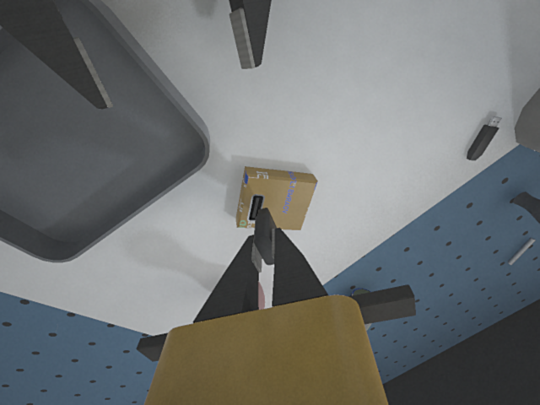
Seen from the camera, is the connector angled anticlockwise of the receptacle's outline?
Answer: Yes
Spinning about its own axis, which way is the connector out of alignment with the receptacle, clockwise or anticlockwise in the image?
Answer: It's out anticlockwise.
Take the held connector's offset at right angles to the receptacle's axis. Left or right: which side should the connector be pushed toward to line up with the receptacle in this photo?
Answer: left
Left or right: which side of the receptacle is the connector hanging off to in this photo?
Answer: right
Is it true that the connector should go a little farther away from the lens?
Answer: No
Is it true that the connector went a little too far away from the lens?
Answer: Yes
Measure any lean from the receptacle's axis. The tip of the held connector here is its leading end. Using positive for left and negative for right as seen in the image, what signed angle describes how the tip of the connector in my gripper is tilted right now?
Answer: -11°
